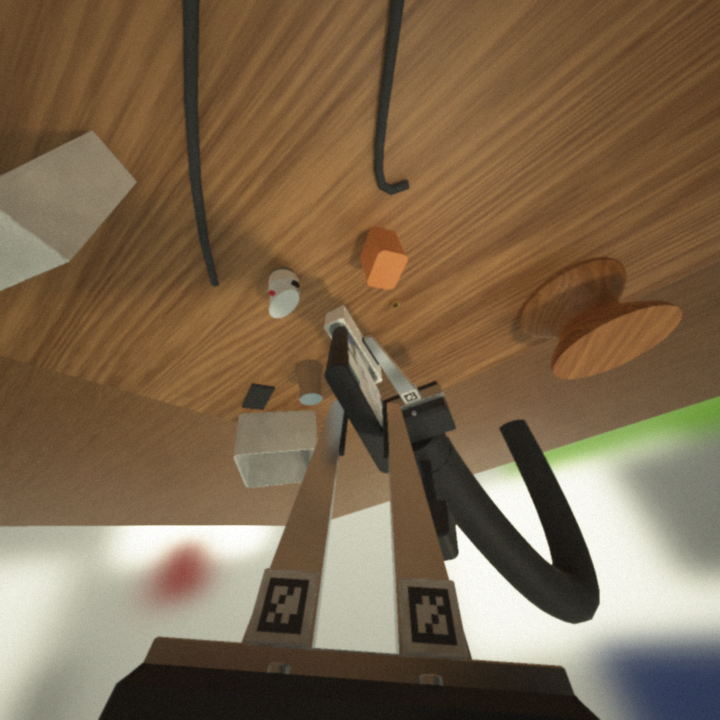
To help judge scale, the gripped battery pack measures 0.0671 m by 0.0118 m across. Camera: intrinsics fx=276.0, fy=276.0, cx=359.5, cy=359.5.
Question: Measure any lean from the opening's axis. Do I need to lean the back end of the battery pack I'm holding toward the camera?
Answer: No.
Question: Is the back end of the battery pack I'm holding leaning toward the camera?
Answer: Yes.
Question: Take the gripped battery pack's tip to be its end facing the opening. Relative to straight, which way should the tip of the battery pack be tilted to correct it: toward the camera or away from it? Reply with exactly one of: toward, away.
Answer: toward
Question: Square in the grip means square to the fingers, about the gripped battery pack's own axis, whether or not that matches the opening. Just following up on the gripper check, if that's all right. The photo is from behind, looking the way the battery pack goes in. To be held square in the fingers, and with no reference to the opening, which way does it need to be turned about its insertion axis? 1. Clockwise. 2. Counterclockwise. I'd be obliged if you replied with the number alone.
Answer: 1
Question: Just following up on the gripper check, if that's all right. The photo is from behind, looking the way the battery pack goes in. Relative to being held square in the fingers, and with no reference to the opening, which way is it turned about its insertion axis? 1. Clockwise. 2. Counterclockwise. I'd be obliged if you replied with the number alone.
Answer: 2
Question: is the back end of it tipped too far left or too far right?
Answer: right
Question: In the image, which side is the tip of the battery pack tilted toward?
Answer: Left
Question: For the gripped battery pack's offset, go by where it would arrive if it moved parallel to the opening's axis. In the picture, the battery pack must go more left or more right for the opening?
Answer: More left
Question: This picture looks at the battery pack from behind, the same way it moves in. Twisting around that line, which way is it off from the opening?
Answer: Clockwise.
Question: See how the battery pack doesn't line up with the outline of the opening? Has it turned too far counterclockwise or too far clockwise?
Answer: clockwise
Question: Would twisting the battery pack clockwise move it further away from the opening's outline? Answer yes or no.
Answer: Yes
